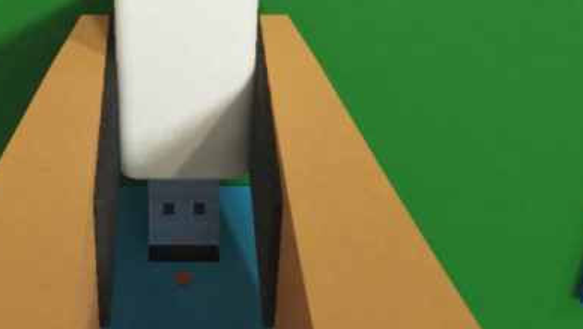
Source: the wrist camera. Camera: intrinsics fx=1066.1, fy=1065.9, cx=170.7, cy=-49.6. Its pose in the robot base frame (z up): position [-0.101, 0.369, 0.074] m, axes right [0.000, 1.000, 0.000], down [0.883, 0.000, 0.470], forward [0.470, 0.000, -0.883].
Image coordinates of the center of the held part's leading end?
(183, 224)
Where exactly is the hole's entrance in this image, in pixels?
(183, 238)
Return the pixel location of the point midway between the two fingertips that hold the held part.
(184, 69)
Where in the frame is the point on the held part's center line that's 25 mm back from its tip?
(184, 47)
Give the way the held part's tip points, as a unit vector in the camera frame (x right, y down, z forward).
[0.00, 0.88, 0.47]
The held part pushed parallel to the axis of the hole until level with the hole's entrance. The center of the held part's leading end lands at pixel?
(183, 238)
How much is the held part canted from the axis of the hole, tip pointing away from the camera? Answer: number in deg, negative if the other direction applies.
0.0
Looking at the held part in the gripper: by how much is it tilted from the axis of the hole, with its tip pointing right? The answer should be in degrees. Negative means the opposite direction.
-0.1
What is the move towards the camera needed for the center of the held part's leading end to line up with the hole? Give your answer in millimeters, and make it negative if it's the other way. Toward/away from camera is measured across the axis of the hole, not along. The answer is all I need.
0.0
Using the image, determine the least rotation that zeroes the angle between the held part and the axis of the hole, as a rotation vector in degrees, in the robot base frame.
[0, 0, 0]
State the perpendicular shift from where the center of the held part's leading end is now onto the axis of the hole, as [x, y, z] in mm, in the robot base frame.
[0.0, 0.0, 0.0]
